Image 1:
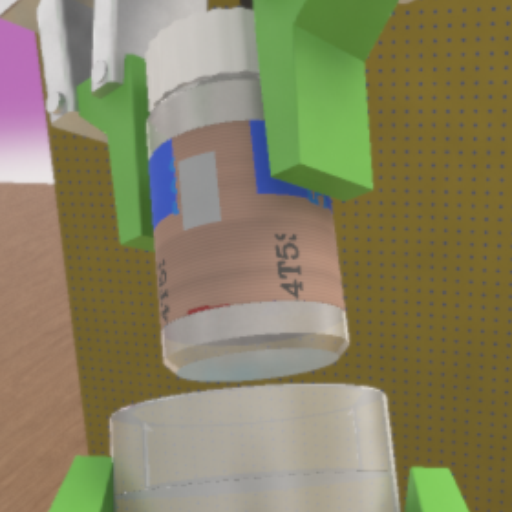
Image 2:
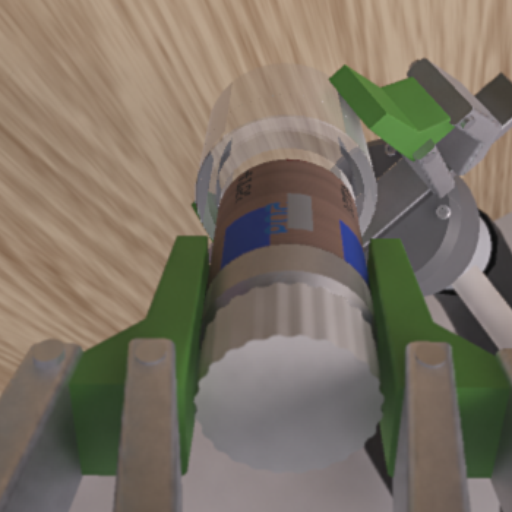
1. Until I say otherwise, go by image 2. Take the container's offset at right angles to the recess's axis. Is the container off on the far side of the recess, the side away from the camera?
No

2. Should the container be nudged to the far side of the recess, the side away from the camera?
Yes
